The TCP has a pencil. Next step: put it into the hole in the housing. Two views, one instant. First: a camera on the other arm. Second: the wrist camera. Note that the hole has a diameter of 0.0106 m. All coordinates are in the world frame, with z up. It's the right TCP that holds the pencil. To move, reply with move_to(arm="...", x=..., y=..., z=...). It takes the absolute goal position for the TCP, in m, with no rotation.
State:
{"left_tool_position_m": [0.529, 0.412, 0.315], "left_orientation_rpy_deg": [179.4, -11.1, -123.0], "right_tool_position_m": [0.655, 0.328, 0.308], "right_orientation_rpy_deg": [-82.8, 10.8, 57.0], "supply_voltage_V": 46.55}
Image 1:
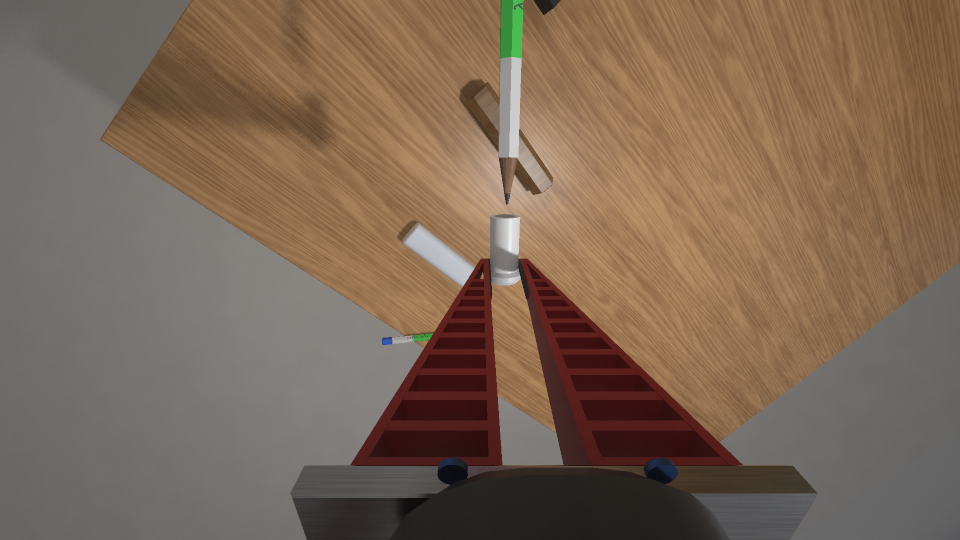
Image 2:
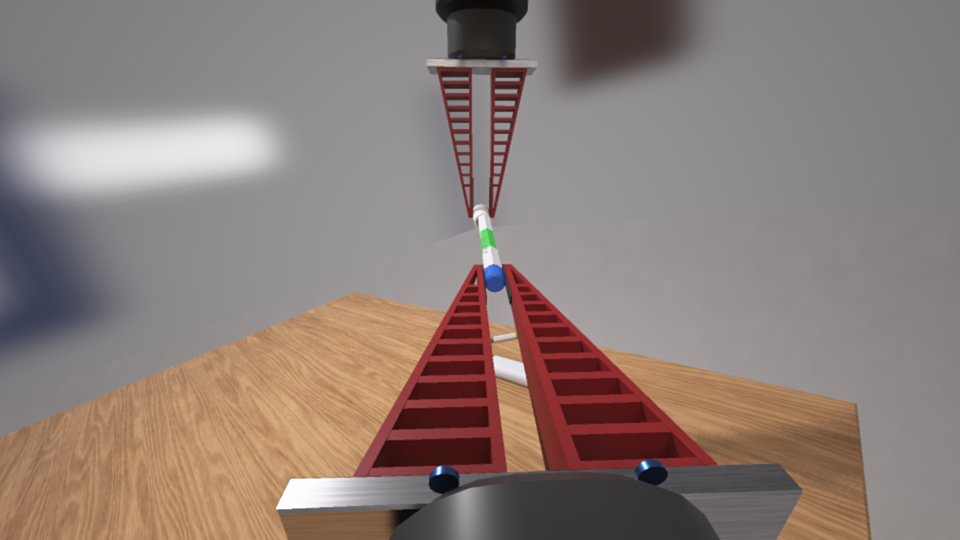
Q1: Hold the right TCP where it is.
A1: move_to(arm="right", x=0.655, y=0.328, z=0.308)
